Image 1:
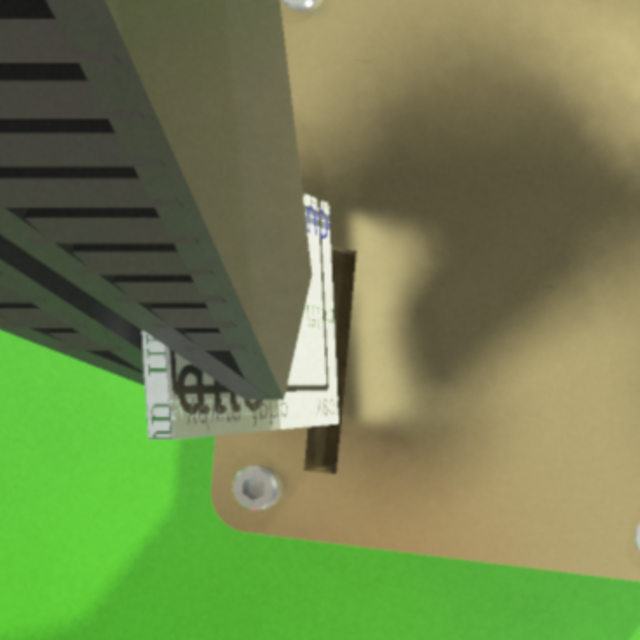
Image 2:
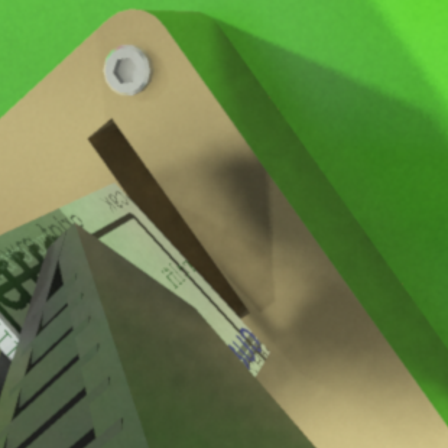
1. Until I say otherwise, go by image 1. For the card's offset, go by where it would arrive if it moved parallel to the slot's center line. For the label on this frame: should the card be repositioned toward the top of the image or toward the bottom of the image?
Bottom

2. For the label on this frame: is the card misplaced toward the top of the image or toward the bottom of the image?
Top

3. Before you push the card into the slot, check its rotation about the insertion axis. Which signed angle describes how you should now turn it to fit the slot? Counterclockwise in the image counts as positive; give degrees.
-8°

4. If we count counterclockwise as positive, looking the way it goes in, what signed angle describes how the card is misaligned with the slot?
8°

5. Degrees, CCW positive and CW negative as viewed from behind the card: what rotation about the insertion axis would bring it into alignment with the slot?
-8°
